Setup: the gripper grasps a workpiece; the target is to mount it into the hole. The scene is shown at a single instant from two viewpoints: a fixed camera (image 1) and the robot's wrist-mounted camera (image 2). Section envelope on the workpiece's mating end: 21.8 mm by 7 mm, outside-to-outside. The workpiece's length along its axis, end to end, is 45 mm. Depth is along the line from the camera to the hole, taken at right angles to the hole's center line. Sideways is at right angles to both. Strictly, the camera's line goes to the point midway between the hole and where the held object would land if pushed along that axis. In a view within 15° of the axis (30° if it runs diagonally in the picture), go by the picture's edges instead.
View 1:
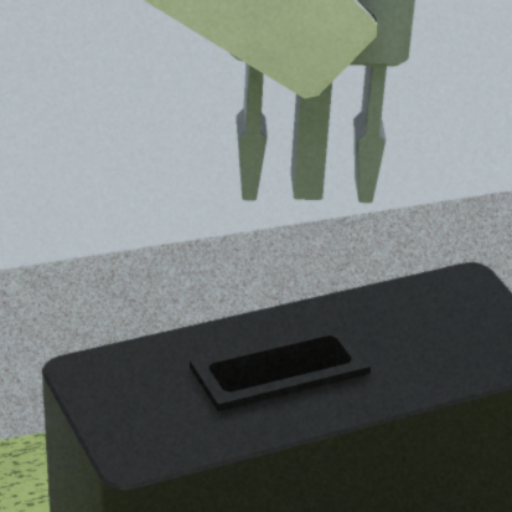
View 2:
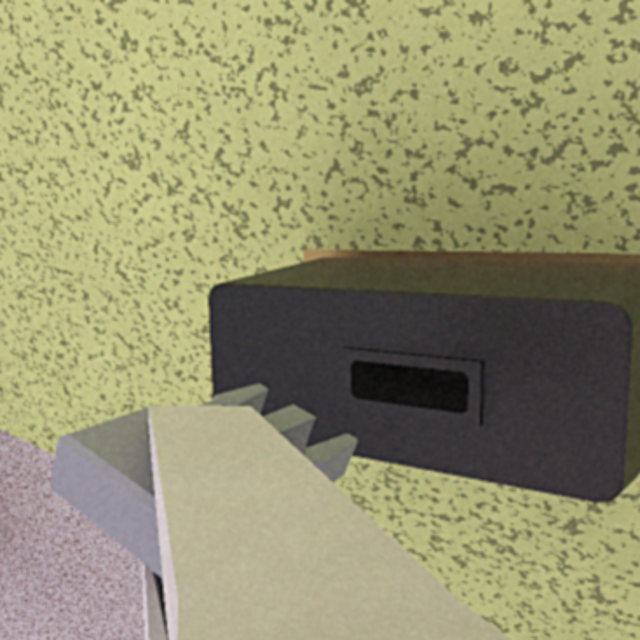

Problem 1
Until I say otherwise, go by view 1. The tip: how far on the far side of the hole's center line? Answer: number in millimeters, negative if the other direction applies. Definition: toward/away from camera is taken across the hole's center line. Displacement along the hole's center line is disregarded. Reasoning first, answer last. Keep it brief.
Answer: View 1: tip at (306, 188), hole at (280, 363)
View 2: tip at (299, 428), hole at (406, 385)
Let g be the gap along the axis, d the offset away from view 1's camera, and s the offset to the right in view 1
s ≈ 2.6 mm
In view 1 it looks 26.4 mm out along the axis: 0.79 g + 0.62 d = 26.4
In view 2 it looks -1.6 mm across the axis (down is positive): 0.53 d - 0.85 s = -1.6
Solving: g = 32.5 mm, d = 1.2 mm
Final answer: +1.2

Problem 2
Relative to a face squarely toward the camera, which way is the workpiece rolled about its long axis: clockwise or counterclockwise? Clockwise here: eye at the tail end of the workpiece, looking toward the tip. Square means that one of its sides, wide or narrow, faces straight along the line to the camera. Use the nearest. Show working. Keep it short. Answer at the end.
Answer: Across its tip, its midline runs from (241, 187) to (370, 190)
Square to the camera, that would run from (241, 182) to (371, 194)
So it's rolled about 7° counterclockwise
Final answer: Counterclockwise

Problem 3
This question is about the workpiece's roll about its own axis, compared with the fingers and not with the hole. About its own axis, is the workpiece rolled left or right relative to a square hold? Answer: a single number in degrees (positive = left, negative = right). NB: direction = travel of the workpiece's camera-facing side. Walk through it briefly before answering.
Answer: Across its tip, its midline runs from (241, 187) to (370, 190)
Square in the fingers, that would run from (243, 194) to (368, 182)
So it's rolled about 12° left
Final answer: +12

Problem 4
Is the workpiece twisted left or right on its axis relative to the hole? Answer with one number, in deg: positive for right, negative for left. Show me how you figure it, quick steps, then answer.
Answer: Across its tip, its midline runs from (241, 187) to (370, 190)
Matched to the hole, that would run from (246, 200) to (364, 177)
So it's rolled about 20° left
Final answer: -20

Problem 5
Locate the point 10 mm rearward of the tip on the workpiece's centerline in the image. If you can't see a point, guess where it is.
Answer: (310, 131)

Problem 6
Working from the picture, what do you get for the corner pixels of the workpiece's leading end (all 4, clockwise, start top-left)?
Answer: (240, 174), (368, 177), (373, 203), (242, 200)

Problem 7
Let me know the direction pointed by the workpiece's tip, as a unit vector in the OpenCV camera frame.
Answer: [-0.10, 0.75, 0.66]

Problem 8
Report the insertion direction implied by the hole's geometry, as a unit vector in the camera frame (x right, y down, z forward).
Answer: [-0.09, 0.76, 0.65]

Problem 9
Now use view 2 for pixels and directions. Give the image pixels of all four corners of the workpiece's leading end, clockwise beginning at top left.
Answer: (257, 382), (358, 439), (344, 476), (246, 417)

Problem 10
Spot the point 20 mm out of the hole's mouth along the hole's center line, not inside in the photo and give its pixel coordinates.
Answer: (353, 412)

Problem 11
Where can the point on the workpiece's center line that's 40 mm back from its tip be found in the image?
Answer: (137, 499)

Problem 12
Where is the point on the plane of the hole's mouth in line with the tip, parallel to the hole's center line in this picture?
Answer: (392, 383)

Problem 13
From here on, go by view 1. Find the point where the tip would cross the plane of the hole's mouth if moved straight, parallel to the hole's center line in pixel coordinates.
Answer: (296, 359)

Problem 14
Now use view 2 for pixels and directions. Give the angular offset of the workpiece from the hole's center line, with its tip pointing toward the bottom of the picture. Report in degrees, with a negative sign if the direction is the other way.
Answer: +1
